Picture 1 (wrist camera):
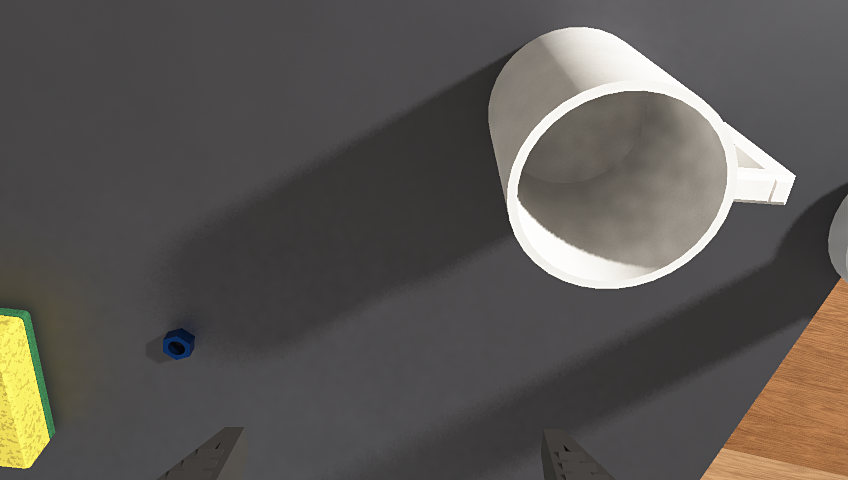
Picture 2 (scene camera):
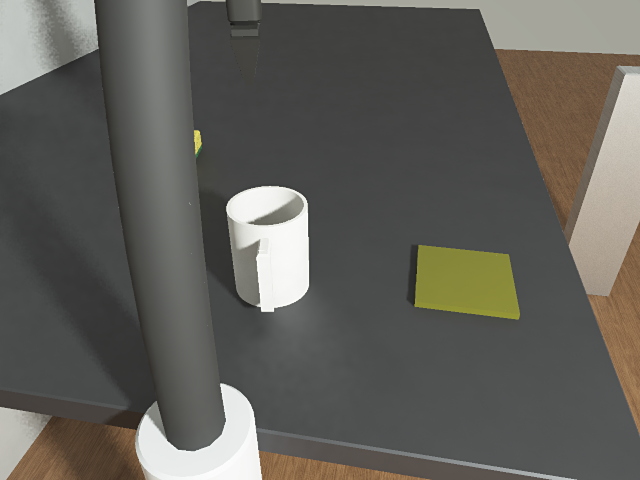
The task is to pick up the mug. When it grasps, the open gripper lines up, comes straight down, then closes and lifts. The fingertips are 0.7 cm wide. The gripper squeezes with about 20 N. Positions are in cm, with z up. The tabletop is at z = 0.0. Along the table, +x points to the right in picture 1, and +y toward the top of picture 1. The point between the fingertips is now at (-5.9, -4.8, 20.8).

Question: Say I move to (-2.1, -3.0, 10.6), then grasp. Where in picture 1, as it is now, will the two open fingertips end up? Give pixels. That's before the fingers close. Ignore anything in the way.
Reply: (431, 178) and (617, 178)

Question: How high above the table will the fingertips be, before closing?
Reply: 10.6 cm

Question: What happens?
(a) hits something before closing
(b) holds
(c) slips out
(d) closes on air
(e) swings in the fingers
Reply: d
